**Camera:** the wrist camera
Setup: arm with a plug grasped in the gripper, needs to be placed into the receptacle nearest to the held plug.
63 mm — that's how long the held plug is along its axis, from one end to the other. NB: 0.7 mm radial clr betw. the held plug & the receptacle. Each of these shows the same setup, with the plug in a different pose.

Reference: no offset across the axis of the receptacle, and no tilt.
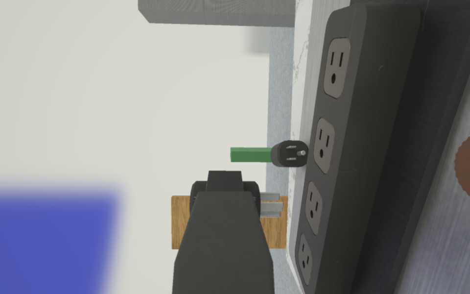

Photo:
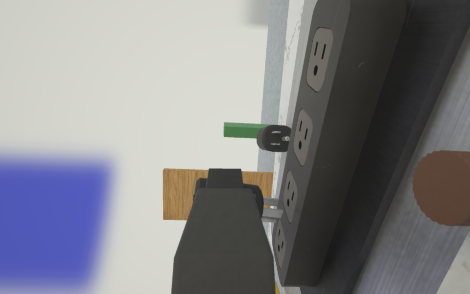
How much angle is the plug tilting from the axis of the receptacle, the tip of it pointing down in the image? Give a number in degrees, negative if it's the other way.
+5.1

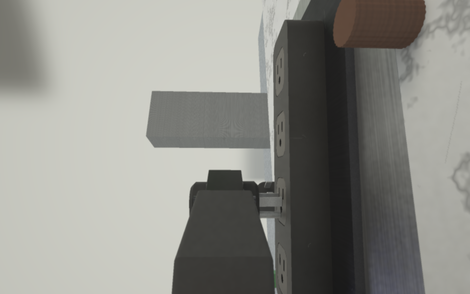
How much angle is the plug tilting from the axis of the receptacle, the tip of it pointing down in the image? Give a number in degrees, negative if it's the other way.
-0.9

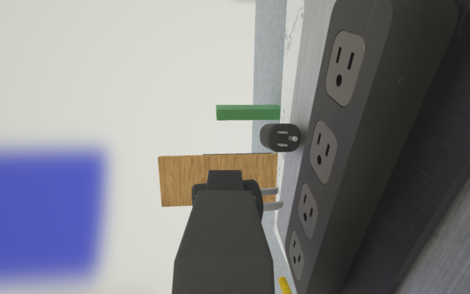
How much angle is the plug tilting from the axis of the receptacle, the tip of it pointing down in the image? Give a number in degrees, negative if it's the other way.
-3.3
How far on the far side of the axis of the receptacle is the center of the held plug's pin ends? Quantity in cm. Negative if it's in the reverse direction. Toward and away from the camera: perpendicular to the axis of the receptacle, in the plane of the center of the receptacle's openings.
+1.4

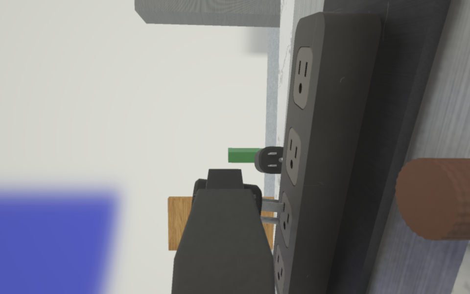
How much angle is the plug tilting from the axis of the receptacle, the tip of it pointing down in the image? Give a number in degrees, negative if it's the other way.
+5.7

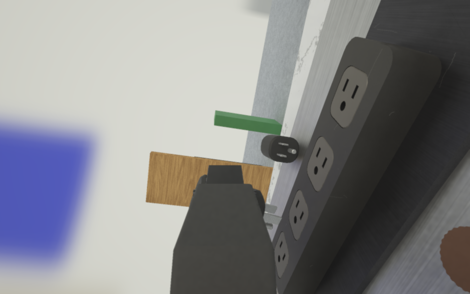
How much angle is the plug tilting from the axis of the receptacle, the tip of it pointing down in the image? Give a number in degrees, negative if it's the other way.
+7.9
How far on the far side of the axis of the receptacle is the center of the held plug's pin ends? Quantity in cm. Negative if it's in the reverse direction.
-0.3

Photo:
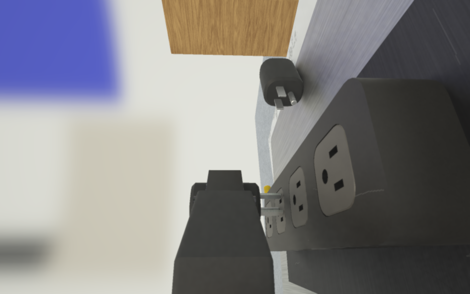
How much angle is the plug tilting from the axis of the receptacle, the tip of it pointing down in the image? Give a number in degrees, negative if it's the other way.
0.0

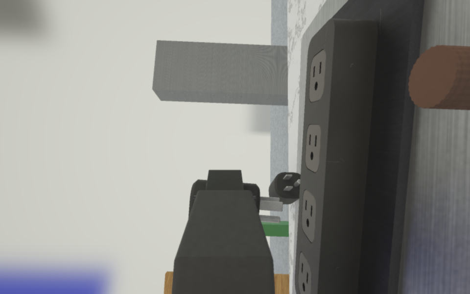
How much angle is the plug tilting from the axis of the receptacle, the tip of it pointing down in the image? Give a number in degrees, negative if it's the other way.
+2.6
